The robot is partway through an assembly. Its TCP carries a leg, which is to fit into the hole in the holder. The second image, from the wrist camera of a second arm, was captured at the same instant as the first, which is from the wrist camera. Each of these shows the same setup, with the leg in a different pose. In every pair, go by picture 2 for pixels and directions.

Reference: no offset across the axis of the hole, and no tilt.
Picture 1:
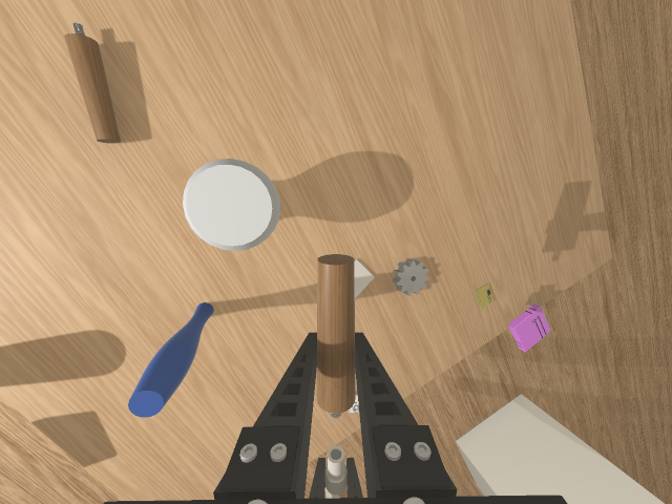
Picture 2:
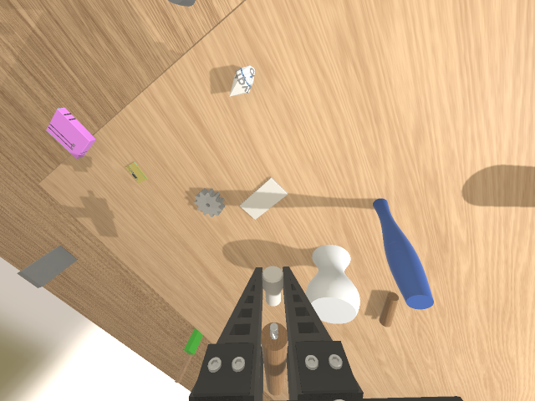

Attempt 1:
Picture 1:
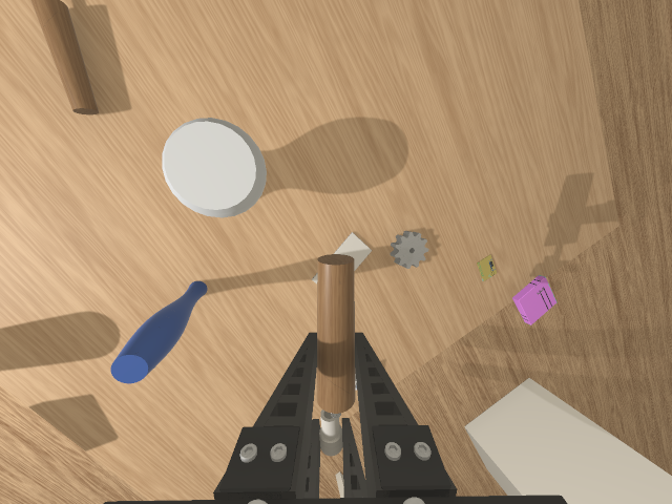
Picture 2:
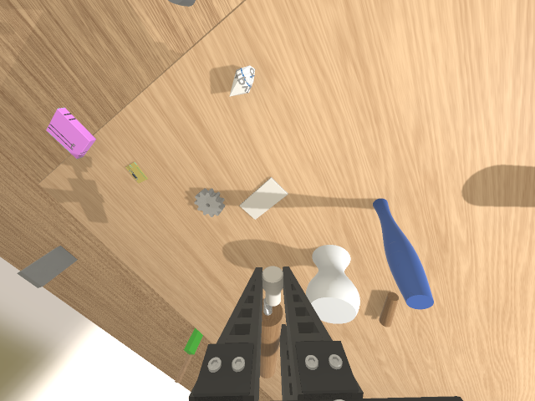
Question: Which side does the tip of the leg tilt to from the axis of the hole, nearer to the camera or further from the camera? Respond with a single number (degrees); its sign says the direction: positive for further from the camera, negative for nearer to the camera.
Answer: -1

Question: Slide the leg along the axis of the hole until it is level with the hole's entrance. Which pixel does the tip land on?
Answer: (268, 300)

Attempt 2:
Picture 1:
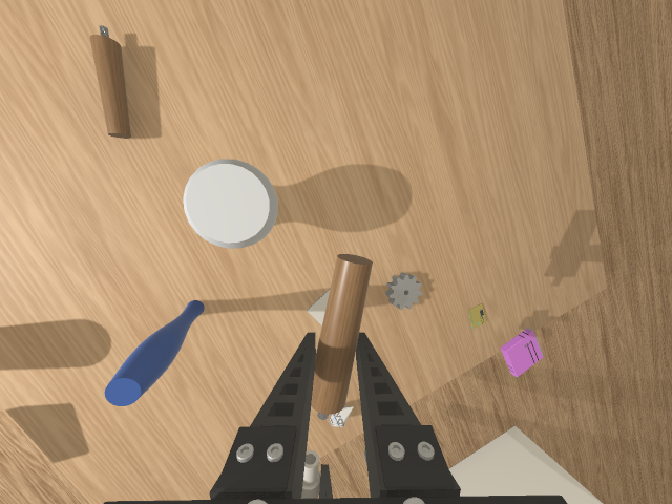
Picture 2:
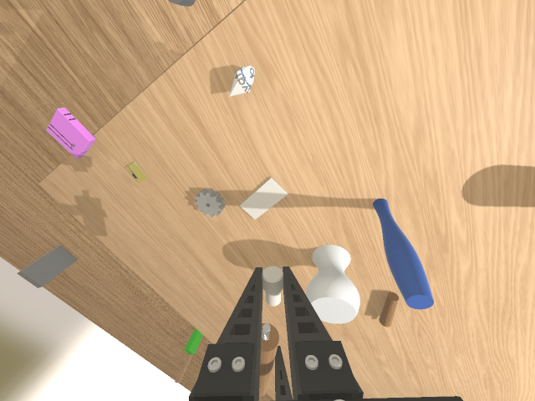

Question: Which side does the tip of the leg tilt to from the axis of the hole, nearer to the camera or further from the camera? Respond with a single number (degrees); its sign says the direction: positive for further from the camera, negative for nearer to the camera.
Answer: 0

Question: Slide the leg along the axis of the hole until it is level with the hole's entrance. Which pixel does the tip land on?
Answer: (265, 299)
